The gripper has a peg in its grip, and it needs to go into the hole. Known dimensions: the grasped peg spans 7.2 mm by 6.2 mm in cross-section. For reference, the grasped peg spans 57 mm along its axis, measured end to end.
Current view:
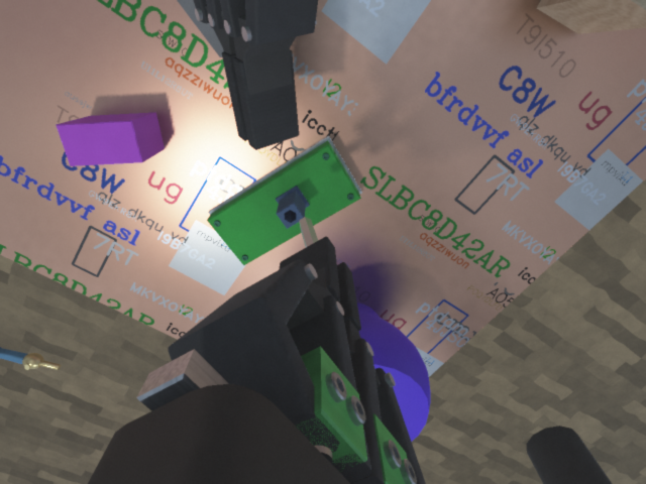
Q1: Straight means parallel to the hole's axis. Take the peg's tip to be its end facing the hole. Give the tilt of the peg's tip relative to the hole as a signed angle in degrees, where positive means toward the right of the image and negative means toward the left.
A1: -8°
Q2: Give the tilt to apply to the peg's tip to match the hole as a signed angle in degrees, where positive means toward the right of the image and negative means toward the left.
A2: +8°
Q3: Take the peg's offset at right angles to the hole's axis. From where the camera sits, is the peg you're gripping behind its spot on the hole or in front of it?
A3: In front
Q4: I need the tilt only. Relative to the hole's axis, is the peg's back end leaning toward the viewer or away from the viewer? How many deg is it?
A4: Toward, 1 degree
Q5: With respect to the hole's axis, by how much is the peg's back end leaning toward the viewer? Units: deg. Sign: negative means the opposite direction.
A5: +1
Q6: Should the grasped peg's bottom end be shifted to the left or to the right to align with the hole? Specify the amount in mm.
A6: Left, 8.9 mm
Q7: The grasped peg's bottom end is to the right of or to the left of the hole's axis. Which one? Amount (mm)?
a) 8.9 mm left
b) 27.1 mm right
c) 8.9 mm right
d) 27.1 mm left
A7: c
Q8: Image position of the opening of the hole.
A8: x=290, y=216
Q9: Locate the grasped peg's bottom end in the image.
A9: x=305, y=222
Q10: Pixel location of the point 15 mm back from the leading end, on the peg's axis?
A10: x=308, y=234
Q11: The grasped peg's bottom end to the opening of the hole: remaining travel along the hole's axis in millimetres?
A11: 27.2 mm
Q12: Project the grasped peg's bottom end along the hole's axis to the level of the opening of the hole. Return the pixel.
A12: x=306, y=205
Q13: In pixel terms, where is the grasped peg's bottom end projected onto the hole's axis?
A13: x=287, y=235
